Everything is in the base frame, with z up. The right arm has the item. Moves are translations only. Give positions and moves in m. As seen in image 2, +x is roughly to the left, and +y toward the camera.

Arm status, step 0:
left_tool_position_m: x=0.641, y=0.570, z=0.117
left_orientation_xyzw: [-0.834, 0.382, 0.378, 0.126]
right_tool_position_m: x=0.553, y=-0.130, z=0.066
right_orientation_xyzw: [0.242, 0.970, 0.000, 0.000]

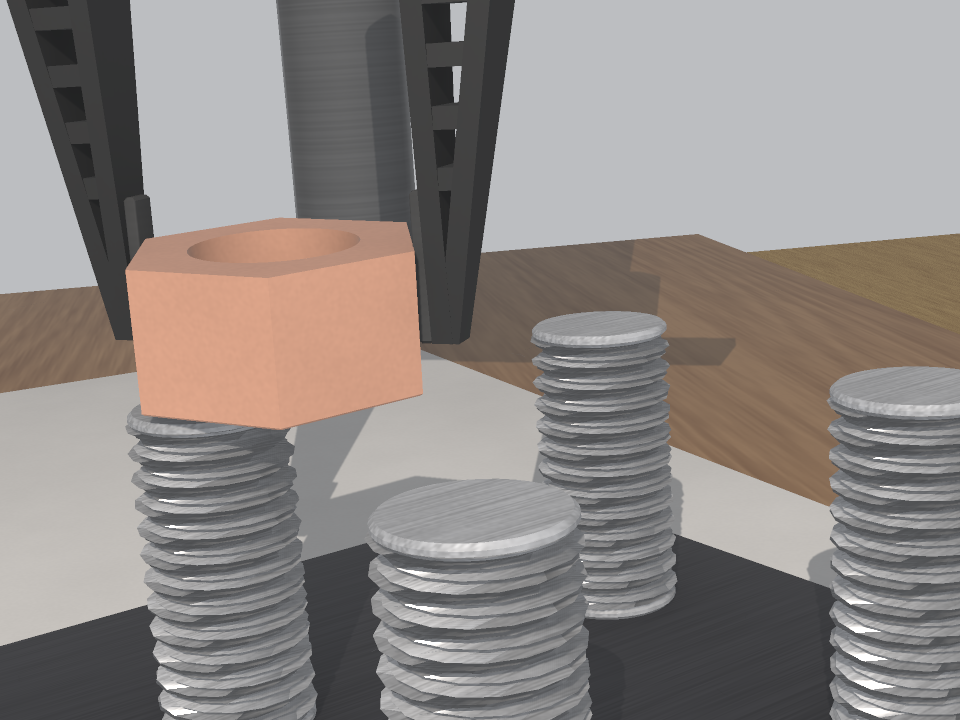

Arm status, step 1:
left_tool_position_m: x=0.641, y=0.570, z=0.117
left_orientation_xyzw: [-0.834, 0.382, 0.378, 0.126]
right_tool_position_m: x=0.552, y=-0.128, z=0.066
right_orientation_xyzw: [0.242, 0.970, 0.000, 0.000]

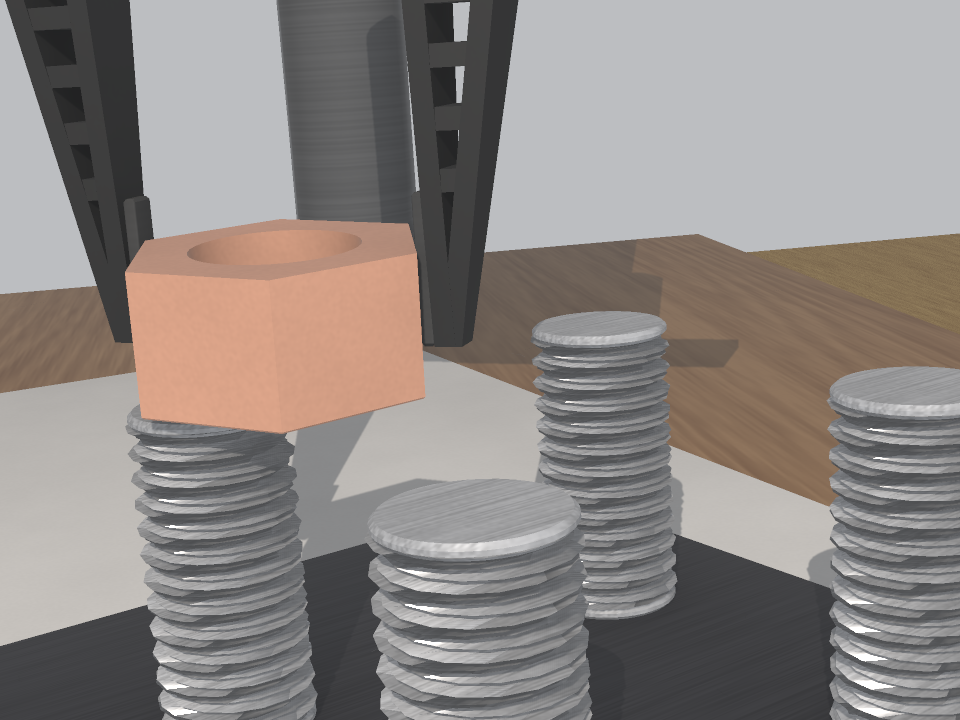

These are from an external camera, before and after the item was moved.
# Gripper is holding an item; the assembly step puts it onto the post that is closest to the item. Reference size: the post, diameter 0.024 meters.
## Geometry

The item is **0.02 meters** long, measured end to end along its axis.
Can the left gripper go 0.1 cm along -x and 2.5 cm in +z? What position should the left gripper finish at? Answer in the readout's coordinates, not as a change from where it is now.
x=0.640, y=0.570, z=0.142
